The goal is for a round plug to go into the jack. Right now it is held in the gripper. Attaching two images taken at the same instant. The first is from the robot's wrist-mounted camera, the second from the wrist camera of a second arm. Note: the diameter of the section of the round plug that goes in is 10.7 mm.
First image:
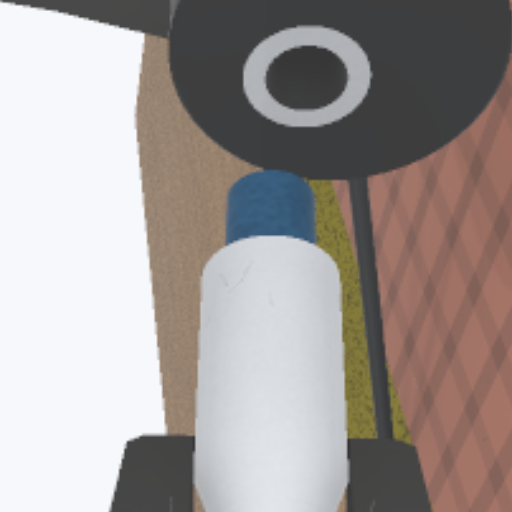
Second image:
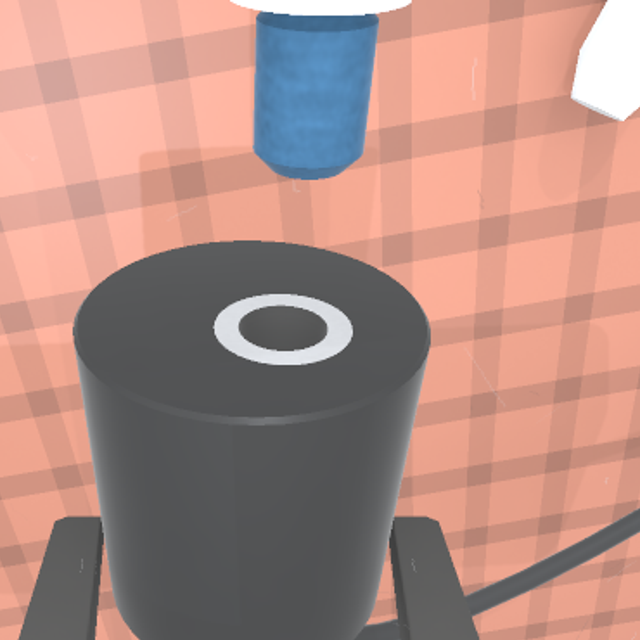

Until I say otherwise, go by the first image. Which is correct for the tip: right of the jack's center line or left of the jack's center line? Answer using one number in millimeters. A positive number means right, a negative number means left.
-5
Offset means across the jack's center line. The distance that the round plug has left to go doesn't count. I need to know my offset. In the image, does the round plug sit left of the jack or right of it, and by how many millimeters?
Left of it, 5 mm
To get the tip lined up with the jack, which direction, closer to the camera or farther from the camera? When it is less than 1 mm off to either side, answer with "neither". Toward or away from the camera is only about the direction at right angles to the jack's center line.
neither
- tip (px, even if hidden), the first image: (270, 191)
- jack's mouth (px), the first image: (306, 78)
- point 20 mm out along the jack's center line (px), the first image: (309, 190)
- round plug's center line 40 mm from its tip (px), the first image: (270, 479)
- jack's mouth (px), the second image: (283, 327)
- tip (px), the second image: (306, 165)
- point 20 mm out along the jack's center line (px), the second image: (293, 154)
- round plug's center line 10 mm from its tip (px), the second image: (315, 49)
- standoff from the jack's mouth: 20 mm
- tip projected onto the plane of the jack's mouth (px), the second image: (293, 347)
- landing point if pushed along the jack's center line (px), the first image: (270, 77)
